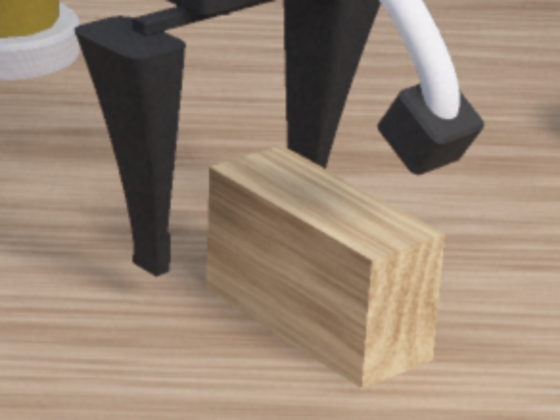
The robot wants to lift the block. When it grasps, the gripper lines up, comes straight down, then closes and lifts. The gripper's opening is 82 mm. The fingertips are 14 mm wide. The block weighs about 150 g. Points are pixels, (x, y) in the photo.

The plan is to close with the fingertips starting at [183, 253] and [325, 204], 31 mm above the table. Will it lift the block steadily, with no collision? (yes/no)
yes
